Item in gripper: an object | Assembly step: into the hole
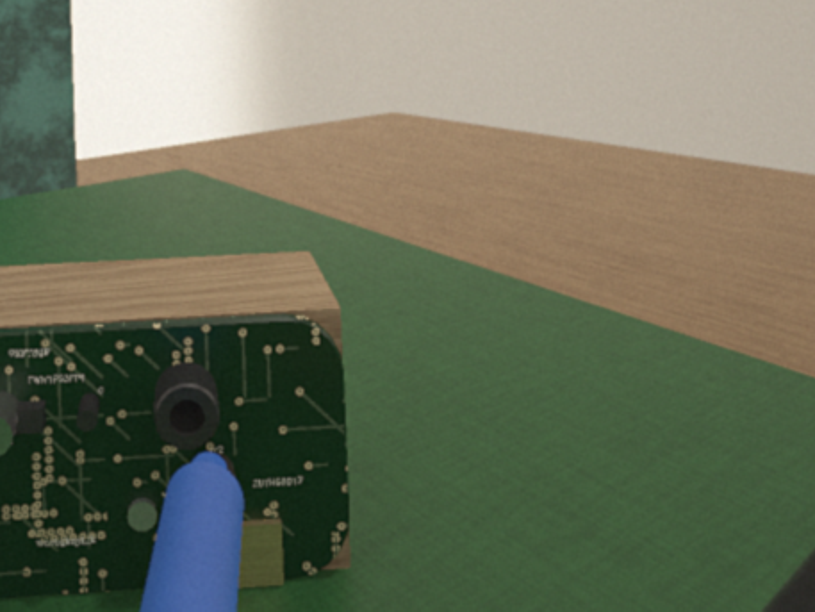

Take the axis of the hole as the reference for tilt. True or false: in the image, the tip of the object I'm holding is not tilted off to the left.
True
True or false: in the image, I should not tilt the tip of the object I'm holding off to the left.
False
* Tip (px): (209, 470)
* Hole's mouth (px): (187, 417)
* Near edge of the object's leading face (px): (207, 451)
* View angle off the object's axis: 31°
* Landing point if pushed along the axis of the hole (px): (204, 417)
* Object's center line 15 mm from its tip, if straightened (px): (214, 536)
